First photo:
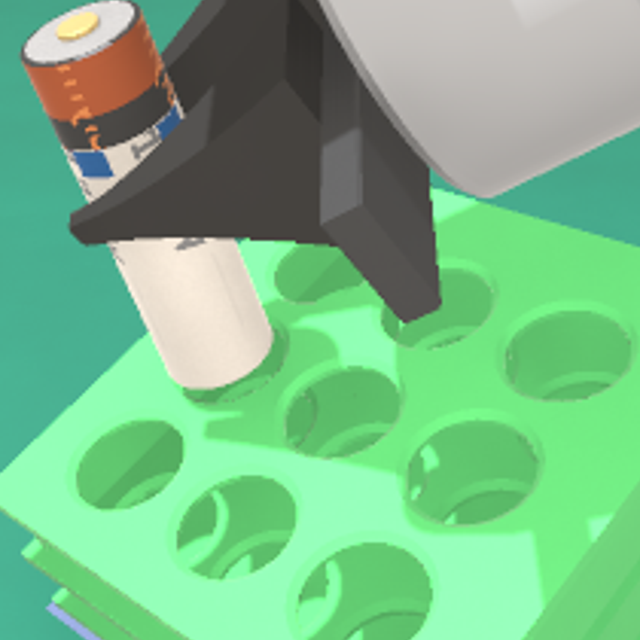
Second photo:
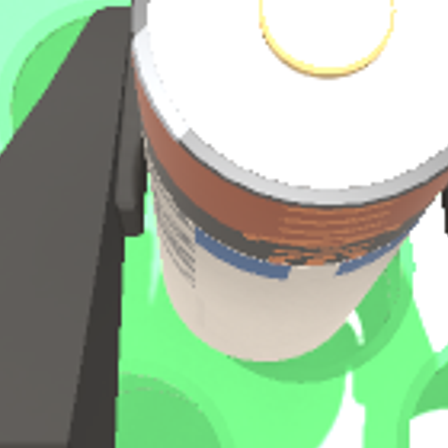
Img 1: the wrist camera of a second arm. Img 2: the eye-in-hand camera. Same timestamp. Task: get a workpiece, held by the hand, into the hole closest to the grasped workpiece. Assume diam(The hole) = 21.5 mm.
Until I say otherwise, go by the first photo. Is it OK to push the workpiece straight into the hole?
No. Tilt the workpiece's rear end 4° to the near side, pivoting on its tip. Shift the workpiece 0.1 cm right and 0.4 cm to the far side. Then guide it straight in.
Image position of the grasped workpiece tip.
(220,351)
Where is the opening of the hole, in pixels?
(229,355)
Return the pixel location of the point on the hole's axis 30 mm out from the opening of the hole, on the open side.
(175,239)
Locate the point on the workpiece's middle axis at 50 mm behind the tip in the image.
(123,132)
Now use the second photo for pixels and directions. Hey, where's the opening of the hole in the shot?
(301,265)
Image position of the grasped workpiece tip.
(264,257)
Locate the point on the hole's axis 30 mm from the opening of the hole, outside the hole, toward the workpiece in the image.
(302,203)
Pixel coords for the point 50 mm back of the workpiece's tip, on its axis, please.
(299,120)
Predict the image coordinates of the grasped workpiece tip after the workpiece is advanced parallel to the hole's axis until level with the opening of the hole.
(265,265)
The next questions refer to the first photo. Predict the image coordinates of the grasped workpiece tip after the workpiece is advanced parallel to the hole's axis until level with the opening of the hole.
(228,369)
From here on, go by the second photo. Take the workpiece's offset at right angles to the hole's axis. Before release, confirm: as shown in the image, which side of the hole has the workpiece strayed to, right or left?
Left
